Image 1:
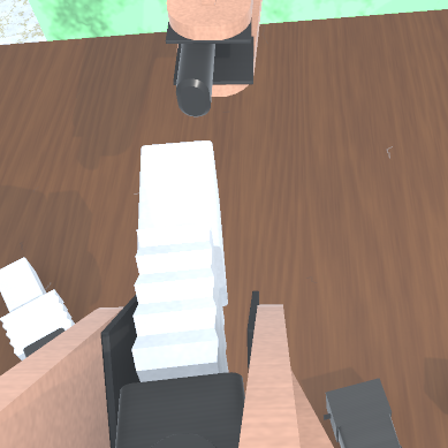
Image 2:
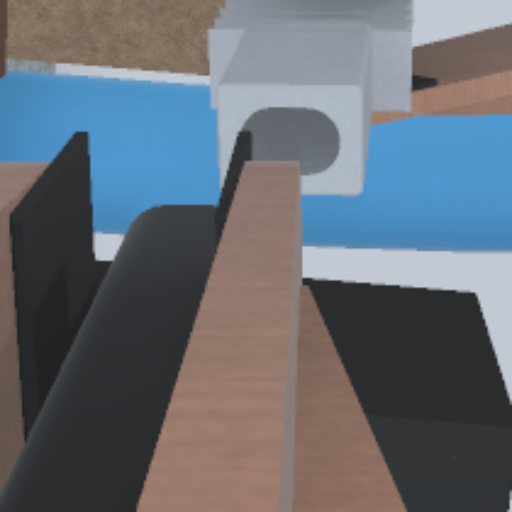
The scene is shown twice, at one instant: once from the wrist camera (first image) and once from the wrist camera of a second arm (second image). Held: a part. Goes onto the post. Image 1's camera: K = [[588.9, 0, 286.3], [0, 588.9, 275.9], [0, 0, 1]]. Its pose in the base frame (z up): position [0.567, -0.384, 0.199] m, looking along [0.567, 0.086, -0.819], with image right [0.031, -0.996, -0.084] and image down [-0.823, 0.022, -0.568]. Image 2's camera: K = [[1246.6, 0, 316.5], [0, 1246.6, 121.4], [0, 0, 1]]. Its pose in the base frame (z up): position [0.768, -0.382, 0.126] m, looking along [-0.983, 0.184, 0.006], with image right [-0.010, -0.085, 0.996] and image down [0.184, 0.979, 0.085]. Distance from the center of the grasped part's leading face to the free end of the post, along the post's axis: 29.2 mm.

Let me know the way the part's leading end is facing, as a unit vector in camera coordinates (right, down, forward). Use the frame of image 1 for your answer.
[-0.13, -0.78, 0.62]
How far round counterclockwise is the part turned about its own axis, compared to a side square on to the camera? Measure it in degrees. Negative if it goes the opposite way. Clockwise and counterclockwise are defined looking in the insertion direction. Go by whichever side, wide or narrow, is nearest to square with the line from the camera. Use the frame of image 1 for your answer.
7
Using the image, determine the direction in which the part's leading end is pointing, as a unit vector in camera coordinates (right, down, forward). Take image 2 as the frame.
[-0.08, 0.34, -0.94]
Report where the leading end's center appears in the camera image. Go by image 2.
(289, 141)
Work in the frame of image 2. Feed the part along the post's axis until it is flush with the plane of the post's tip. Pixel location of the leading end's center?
(279, 233)
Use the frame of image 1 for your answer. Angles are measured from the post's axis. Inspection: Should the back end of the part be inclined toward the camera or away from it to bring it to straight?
The back end should be inclined 5° away from the camera.
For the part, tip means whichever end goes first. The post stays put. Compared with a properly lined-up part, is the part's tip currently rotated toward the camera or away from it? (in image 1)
The tip is rotated 5° away from the camera.
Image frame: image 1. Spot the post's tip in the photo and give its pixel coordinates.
(193, 101)
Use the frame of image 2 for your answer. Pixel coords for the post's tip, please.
(189, 243)
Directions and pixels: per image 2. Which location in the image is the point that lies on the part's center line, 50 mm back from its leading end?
(325, 16)
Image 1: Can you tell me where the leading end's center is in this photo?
(182, 175)
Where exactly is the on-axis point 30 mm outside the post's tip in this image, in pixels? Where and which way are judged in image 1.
(182, 205)
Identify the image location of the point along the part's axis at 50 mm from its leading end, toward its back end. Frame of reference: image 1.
(190, 436)
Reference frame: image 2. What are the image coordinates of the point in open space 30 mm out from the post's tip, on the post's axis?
(220, 147)
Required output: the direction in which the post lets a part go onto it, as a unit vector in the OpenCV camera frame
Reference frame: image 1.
[-0.02, -0.82, 0.57]
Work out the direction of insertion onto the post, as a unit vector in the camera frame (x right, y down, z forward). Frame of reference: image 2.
[-0.01, 0.24, -0.97]
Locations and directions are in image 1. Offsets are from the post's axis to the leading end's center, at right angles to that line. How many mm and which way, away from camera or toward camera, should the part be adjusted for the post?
7 mm away from the camera.
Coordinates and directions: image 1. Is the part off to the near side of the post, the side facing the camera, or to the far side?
near
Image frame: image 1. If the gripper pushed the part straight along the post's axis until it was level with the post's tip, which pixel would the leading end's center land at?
(193, 73)
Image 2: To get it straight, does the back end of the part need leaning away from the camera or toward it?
Away from the camera
